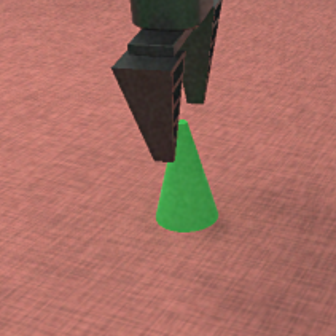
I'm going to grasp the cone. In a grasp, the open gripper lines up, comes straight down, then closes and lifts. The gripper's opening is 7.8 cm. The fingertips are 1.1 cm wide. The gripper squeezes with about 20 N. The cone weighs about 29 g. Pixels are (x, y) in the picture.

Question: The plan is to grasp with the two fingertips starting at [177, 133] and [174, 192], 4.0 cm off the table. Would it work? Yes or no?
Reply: Yes
